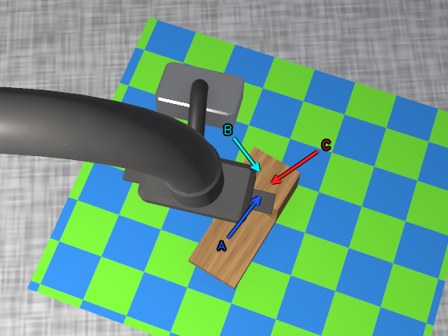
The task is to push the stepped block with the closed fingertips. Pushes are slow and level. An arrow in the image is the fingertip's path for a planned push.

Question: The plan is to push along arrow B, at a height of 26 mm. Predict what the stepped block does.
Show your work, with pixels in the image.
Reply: The push goes from (234, 138) to (258, 170).
In the image, it goes mostly down.
The center of mass is at (255, 200).
The push's line passes right of the center of mass.
Pushing down, right of the center of mass, turns it clockwise.
Answer: It slides, and turns clockwise by about 20° (seen from above).
